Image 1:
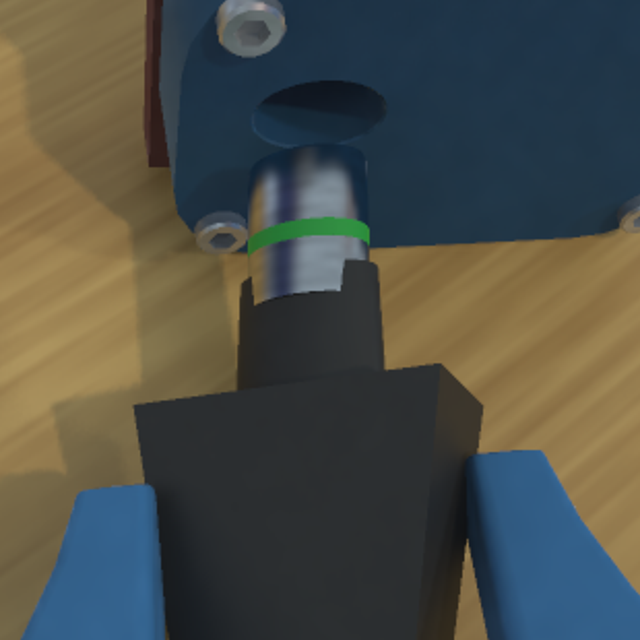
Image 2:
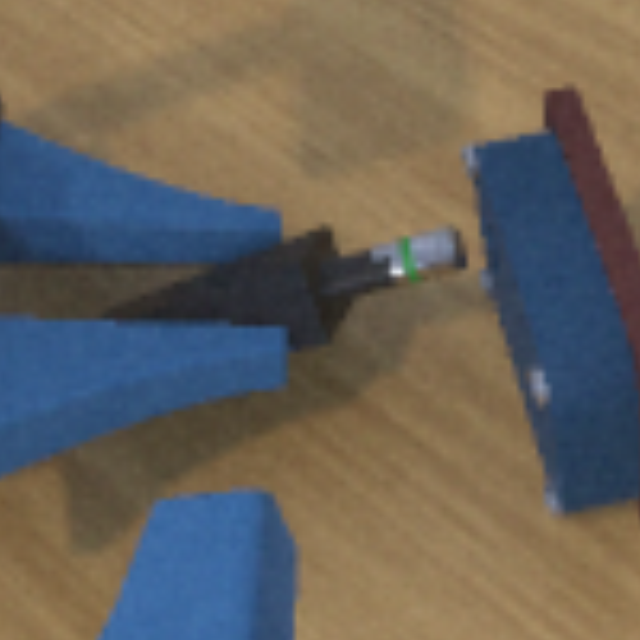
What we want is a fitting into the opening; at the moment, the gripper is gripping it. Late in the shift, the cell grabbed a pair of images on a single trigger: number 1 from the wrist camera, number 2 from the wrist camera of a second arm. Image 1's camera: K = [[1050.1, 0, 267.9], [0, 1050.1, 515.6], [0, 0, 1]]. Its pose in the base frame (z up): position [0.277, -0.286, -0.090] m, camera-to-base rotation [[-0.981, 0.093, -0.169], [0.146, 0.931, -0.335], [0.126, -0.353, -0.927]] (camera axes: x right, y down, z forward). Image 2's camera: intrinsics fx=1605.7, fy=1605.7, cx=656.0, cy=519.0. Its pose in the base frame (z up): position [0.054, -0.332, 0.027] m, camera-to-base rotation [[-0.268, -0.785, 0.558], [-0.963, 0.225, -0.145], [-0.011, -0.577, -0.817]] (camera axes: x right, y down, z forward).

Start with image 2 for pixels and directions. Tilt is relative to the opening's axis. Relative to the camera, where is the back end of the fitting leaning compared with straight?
Away from the camera
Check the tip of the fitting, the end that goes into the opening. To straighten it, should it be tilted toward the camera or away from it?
Away from it
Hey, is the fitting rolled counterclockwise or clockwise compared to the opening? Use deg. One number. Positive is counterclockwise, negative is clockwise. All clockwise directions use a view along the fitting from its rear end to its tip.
33
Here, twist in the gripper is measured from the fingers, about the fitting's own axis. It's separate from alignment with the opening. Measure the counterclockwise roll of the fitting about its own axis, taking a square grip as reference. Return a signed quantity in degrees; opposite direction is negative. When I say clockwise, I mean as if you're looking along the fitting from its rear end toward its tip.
23
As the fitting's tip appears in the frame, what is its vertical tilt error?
Tip tilted up
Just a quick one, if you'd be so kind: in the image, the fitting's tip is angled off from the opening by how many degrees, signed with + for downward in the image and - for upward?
-3°
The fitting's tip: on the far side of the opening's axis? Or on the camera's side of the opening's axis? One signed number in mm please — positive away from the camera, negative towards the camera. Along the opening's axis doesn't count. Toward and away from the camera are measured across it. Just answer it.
2
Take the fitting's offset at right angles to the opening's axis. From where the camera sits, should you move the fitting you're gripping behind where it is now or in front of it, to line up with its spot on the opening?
In front
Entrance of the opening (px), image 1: (319, 116)
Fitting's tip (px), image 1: (306, 165)
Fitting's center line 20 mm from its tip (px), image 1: (308, 367)
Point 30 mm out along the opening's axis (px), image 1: (375, 392)
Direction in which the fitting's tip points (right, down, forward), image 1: [-0.01, -0.99, 0.16]
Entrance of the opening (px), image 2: (492, 247)
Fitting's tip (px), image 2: (459, 247)
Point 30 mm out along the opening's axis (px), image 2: (317, 283)
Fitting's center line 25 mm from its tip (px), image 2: (321, 284)
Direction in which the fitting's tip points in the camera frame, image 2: [0.97, -0.24, -0.08]
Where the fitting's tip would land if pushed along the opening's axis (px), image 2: (489, 241)
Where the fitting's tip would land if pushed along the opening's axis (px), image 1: (297, 120)
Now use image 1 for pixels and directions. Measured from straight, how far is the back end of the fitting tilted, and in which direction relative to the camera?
9°, away from the camera
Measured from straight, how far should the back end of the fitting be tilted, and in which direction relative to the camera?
9°, toward the camera
